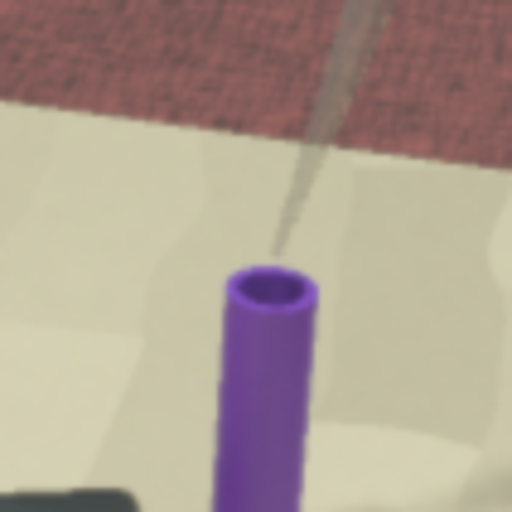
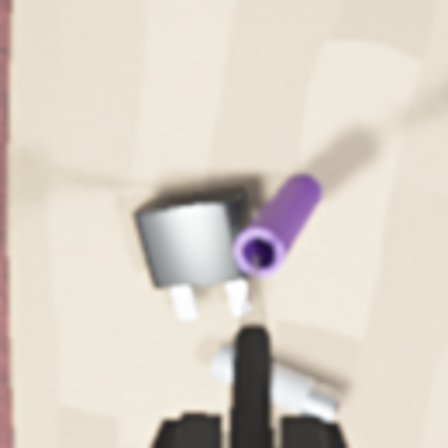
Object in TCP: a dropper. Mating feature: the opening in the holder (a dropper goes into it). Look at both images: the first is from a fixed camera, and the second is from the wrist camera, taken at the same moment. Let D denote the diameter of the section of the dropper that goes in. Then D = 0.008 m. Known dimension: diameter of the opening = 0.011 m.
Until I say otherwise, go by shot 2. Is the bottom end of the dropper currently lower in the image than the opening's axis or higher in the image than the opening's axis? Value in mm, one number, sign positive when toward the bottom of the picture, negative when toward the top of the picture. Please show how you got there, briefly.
Tip at [254, 257], opening at [259, 253]
Gap along the axis ≈ 5.4 mm
Pushed straight in, it lands at [259, 250]
Its miss has a component of 2.8 px toward the top of the picture
Scale that way ≈ 3.12 px/mm
Offset = 2.8 / 3.12 = 0.9 mm
Answer: -0.9

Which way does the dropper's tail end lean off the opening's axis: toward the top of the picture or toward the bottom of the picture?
up

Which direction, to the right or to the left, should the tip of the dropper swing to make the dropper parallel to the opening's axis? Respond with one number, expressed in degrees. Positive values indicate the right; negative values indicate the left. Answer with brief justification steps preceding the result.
Tip at [254, 257]
50 mm back along its center line: [253, 330]
If it were straight, that would be at [198, 337]
The difference has a component of 52.5 px to the right
At about 4.1 px/mm, that's 52.5 / 4.1 = 12.8 mm
Its tail end leans asin(12.8 / 50) = 15° that way, so its tip points to the left
Answer: 15
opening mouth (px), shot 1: [272, 288]
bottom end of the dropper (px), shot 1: [274, 256]
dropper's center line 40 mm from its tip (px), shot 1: [357, 33]
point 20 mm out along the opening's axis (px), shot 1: [280, 176]
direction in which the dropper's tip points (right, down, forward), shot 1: [-0.34, 0.81, 0.47]
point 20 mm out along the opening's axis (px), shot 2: [240, 281]
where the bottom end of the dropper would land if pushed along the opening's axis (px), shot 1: [272, 285]
